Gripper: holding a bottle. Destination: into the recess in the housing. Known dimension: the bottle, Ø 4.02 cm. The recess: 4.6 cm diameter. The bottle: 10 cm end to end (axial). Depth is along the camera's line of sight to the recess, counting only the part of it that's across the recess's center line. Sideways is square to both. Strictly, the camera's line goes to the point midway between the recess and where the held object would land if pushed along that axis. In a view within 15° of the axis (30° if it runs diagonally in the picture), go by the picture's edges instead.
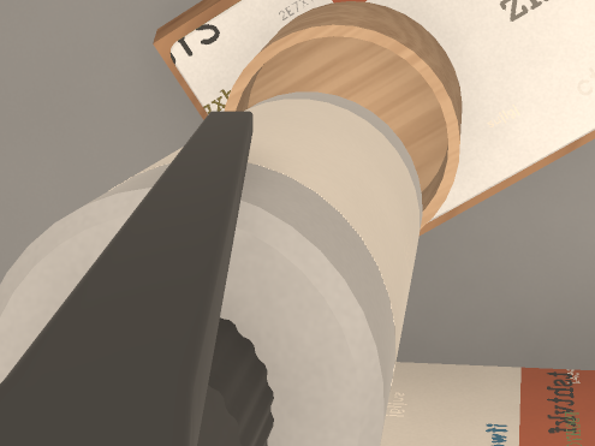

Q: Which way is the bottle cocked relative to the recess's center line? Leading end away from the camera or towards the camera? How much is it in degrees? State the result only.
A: 8 degrees away
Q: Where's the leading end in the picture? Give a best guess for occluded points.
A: [310, 202]
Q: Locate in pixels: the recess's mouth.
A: [339, 143]
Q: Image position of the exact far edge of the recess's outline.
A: [299, 235]
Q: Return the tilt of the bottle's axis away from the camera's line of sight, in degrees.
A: 15
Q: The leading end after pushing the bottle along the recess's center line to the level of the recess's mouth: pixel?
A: [336, 142]
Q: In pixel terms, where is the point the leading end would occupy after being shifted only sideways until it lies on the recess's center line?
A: [313, 203]
